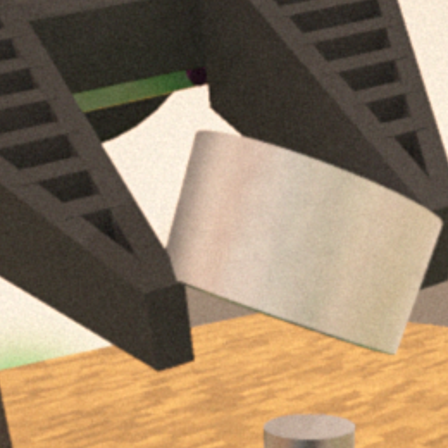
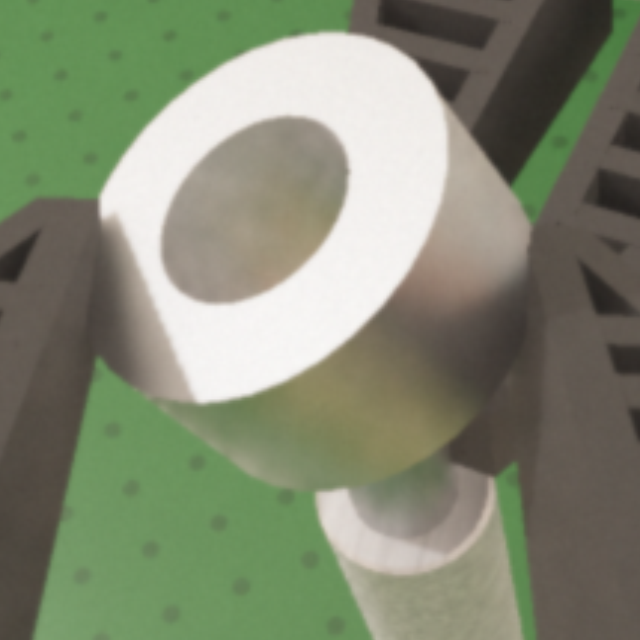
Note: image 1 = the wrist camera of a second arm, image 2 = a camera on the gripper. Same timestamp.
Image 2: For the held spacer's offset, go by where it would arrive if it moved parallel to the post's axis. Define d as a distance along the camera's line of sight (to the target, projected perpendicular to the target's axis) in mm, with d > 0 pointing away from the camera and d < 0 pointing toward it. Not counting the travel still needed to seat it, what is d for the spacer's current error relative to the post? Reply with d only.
-5

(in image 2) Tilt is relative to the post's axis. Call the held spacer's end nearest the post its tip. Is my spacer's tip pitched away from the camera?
No.

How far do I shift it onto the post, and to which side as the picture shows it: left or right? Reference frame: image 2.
1 mm to the left

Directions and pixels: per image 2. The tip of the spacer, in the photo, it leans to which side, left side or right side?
right
